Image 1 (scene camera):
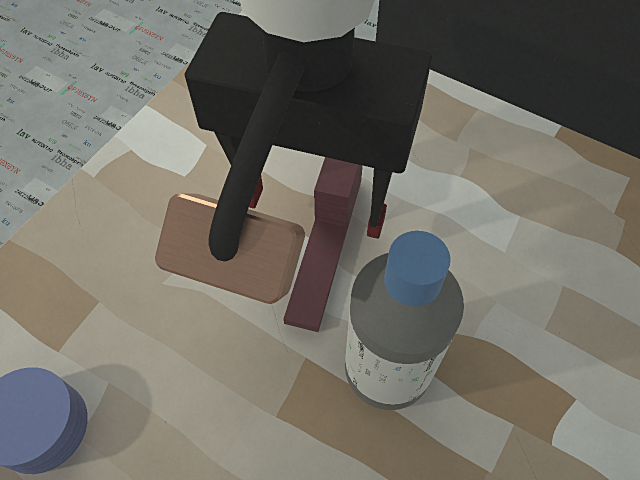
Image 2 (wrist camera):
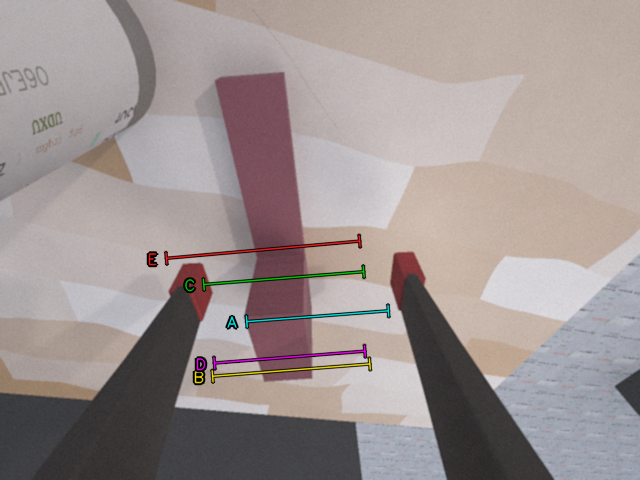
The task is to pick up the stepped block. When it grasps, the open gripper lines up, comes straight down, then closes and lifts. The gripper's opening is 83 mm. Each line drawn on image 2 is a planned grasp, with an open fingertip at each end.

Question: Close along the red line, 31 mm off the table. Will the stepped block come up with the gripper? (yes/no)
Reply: no
